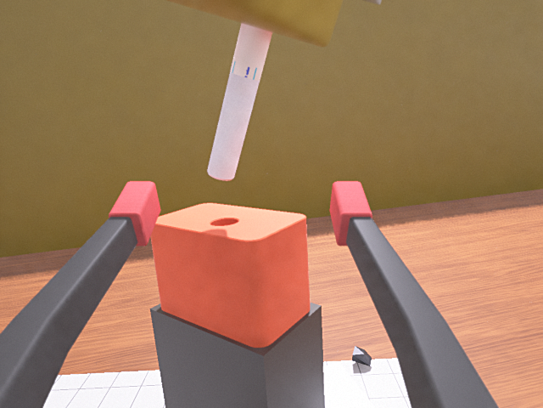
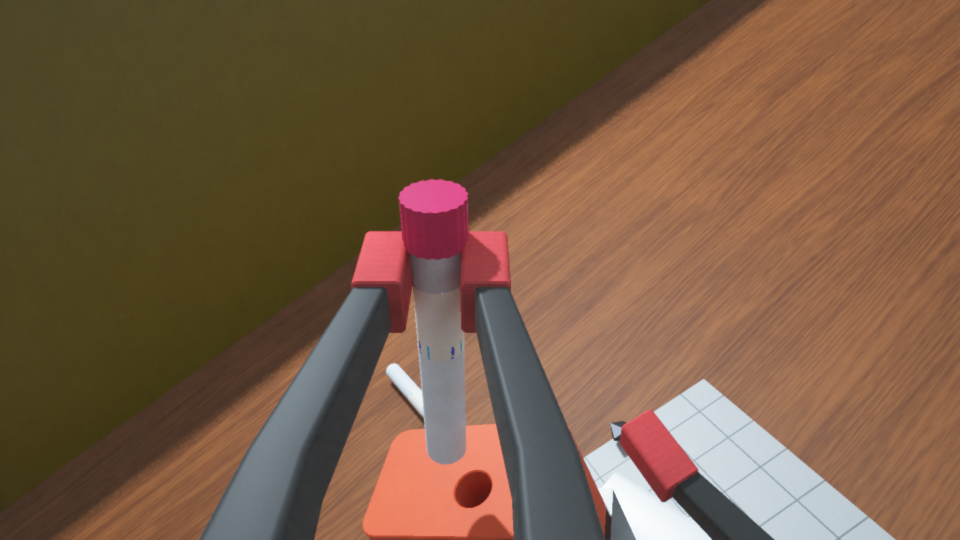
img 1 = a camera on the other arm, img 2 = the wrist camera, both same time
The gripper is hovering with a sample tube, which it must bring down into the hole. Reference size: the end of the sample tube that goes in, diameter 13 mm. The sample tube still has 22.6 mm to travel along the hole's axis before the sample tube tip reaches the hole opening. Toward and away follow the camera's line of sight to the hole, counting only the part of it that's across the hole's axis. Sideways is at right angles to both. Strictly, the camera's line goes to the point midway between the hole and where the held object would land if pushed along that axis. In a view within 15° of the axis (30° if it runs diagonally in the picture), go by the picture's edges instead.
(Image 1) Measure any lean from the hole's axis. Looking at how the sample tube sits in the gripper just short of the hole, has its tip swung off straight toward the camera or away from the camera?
Its tip has swung 12° away from the camera.

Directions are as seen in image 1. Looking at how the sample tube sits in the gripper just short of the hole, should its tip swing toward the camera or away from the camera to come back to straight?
Its tip should swing 12° toward the camera.

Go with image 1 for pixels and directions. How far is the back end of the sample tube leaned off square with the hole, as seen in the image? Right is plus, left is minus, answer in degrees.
18°

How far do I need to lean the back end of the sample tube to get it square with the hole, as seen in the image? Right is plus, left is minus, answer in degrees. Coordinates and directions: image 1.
-18°

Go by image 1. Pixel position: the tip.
[220, 175]

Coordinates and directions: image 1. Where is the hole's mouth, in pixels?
[224, 221]

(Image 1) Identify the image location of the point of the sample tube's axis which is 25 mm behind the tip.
[232, 124]

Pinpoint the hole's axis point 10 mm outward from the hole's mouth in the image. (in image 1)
[222, 201]

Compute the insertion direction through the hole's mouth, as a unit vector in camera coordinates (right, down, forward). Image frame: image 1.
[0.07, 0.97, 0.24]

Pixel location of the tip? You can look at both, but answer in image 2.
[446, 449]

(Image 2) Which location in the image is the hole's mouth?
[472, 488]

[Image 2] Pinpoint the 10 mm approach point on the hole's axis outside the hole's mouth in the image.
[461, 472]

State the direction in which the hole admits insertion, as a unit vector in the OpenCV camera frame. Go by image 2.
[0.37, 0.75, 0.54]

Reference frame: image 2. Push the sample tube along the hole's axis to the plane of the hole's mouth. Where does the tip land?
[472, 487]

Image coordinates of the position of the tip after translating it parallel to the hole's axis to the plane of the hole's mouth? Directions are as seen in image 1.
[224, 221]
